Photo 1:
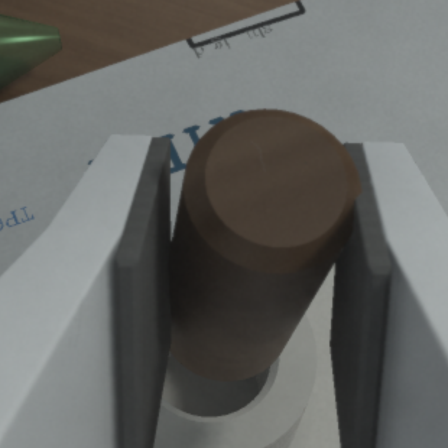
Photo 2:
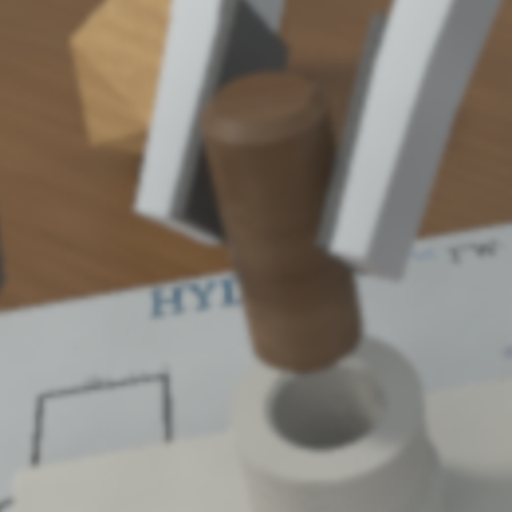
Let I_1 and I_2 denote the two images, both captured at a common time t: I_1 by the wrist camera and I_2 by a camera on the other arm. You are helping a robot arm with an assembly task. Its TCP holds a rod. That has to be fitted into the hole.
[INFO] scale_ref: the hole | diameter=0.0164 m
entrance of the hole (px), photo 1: (209, 354)
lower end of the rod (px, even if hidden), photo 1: (223, 320)
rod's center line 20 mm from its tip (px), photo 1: (246, 261)
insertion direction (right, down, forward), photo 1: [-0.07, 0.43, 0.90]
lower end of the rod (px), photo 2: (309, 343)
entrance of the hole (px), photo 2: (326, 401)
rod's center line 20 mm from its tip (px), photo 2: (287, 228)
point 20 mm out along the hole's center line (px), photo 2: (311, 304)
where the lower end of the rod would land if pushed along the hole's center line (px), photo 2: (318, 399)
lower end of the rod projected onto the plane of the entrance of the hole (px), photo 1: (218, 355)
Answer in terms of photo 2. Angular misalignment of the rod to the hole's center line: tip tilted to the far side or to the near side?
near side
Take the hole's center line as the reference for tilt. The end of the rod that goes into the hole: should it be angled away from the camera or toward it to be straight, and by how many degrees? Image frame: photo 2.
Away from the camera, 6°
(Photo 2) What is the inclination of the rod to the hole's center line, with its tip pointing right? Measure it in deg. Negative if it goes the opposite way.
1
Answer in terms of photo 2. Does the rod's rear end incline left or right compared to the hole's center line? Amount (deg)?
1 degree left
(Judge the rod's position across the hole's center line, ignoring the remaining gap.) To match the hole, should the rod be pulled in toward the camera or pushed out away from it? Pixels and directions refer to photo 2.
Pulled in
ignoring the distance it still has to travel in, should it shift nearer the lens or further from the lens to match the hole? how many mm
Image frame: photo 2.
nearer the lens, 1 mm
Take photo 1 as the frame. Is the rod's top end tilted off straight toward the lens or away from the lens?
Toward the lens, 4 degrees.
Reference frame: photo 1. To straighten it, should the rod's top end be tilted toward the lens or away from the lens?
Away from the lens, 4 degrees.
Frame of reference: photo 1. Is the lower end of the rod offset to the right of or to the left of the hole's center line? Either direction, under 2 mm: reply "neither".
neither
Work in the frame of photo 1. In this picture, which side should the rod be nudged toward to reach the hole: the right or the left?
It should be nudged toward the left.
